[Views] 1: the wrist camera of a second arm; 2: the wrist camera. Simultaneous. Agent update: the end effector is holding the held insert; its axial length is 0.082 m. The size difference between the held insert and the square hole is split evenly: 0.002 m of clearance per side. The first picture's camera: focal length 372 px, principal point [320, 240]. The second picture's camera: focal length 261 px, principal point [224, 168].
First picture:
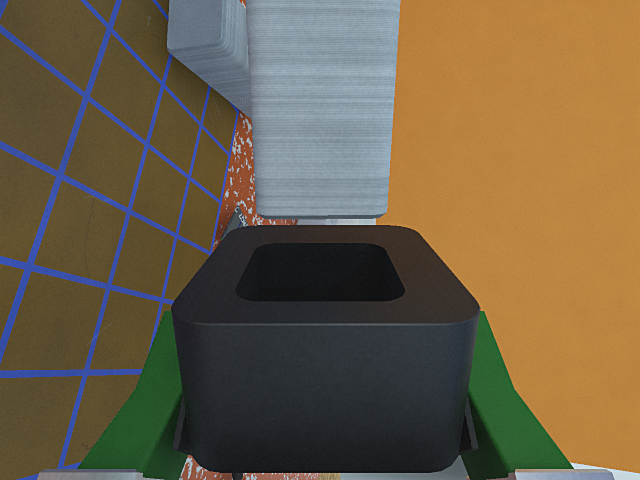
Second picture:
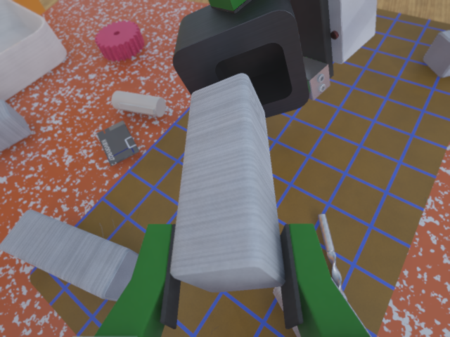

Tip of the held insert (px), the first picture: [319, 205]
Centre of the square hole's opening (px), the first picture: [320, 266]
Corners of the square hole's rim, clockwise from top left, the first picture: [257, 242], [382, 242], [411, 301], [229, 301]
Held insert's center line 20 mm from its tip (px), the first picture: [319, 121]
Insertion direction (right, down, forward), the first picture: [0.00, 0.95, 0.31]
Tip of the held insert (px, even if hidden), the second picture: [229, 103]
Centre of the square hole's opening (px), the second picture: [255, 81]
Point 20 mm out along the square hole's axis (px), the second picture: [257, 108]
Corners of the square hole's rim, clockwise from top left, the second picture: [211, 64], [280, 38], [294, 95], [235, 113]
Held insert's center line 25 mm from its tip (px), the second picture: [229, 142]
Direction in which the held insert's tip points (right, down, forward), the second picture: [0.00, -0.81, 0.58]
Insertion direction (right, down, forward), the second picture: [0.00, -0.81, 0.58]
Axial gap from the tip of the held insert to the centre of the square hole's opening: 10.7 mm
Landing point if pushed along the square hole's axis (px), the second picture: [229, 90]
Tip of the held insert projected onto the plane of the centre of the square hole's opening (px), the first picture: [319, 246]
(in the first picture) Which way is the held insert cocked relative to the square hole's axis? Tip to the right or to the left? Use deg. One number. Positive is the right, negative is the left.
0
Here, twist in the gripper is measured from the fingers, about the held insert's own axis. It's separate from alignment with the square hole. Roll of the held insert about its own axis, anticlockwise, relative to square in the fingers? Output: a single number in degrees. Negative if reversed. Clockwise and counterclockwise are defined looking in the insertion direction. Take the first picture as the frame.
+25
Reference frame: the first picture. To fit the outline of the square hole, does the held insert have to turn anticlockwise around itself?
No
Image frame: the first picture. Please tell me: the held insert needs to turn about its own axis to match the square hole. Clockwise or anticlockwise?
Clockwise
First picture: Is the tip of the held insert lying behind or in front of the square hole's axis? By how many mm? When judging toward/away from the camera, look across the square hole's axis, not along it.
14.0 mm behind
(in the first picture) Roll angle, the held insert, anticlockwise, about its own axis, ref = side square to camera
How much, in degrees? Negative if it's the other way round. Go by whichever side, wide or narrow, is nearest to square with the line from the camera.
+3
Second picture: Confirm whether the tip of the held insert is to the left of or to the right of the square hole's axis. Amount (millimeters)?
13.4 mm left
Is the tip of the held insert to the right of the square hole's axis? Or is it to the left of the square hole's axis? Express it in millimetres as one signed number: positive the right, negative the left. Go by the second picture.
-13.4
